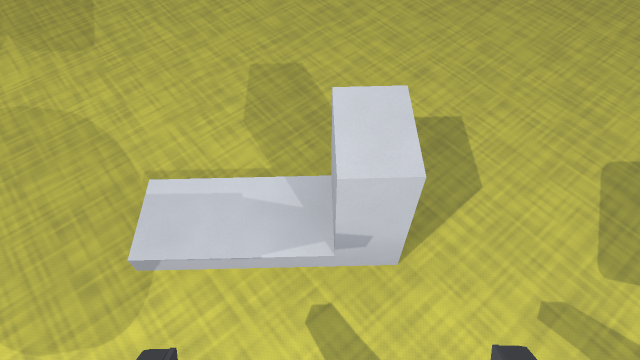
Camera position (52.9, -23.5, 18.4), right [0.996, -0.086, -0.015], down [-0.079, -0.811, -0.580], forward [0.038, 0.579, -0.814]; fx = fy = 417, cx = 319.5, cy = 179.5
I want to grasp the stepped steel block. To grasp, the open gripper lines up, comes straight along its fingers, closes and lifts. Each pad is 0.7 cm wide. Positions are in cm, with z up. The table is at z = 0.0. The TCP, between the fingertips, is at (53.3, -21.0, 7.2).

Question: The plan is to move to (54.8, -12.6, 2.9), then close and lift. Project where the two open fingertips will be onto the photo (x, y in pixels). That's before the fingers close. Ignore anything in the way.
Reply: (258, 180) and (431, 178)

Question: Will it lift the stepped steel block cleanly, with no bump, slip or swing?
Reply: Yes.
